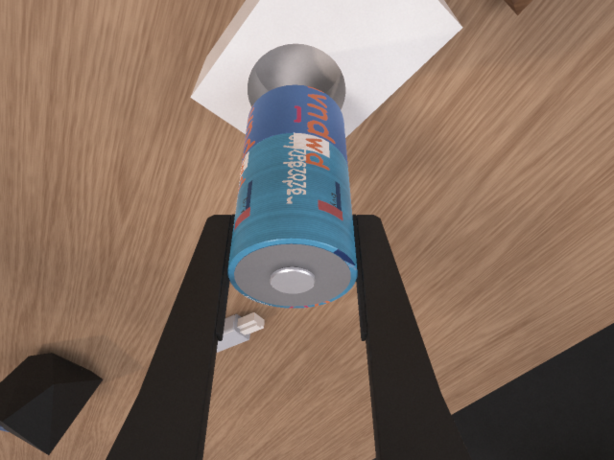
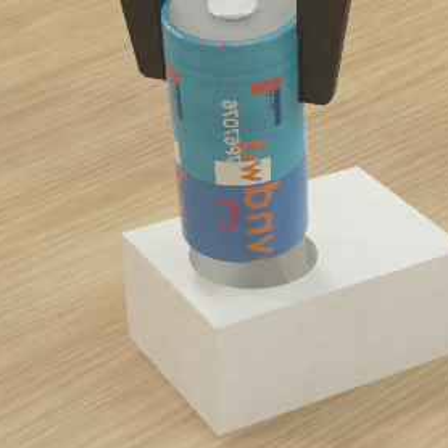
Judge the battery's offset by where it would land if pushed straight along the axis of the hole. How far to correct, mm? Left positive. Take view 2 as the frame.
-2 mm

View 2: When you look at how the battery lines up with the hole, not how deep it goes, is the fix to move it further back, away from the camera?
Yes

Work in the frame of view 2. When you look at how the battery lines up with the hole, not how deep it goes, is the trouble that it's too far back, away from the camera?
No

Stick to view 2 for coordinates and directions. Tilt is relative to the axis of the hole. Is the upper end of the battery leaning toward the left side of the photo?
Yes

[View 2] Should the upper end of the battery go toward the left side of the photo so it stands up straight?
No

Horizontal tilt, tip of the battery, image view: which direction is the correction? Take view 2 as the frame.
Left

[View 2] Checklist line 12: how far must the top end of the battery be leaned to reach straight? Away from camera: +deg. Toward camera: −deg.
6°
